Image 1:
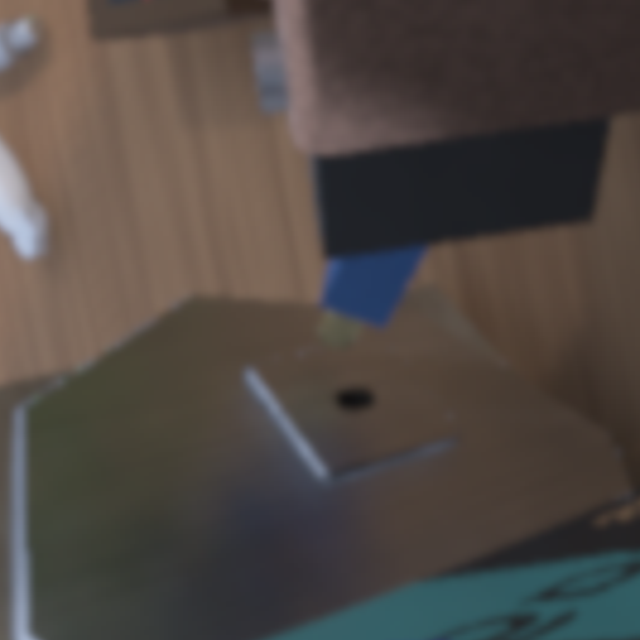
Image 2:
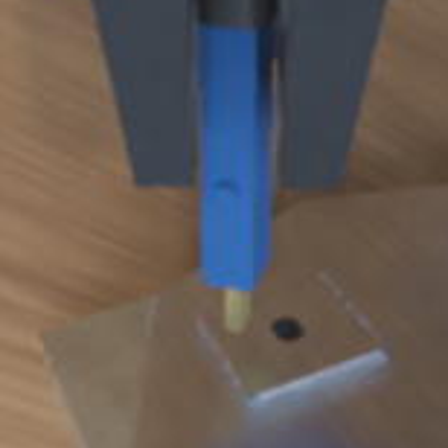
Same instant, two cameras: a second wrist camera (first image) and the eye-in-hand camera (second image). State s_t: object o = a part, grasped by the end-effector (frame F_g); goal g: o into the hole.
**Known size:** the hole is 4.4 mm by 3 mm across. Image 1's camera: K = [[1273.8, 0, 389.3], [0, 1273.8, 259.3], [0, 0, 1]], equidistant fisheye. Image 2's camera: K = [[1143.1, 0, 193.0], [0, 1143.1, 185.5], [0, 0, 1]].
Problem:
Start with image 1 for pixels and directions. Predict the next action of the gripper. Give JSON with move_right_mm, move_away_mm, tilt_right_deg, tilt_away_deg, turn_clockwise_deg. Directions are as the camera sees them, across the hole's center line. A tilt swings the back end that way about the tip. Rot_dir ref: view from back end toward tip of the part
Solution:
{"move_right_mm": 4.0, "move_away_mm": -3.9, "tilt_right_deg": -6, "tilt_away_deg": 6, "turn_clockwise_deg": -38}

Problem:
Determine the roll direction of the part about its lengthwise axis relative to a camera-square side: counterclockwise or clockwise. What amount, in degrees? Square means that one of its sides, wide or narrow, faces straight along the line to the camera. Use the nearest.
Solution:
Unclear from this view: probably between 12 degrees clockwise and 31 degrees counterclockwise. A closer look or another angle would help.

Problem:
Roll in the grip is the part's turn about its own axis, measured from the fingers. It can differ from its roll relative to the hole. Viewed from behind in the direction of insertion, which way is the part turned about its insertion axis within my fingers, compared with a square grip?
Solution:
Clockwise

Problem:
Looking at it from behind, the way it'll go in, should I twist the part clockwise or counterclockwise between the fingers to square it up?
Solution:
counterclockwise
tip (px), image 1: [333, 340]
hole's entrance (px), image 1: [355, 399]
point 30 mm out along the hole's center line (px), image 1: [442, 156]
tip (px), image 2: [236, 324]
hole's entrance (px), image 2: [287, 329]
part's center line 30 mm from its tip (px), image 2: [238, 62]
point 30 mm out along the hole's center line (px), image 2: [250, 83]
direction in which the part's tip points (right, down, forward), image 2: [0.01, 0.88, 0.47]
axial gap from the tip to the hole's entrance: 3.0 mm
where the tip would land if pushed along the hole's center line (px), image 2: [240, 346]
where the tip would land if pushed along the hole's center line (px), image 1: [326, 361]

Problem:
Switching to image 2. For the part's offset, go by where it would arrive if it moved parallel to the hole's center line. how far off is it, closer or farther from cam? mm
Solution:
closer, 1.6 mm

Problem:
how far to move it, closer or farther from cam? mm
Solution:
farther, 1.6 mm
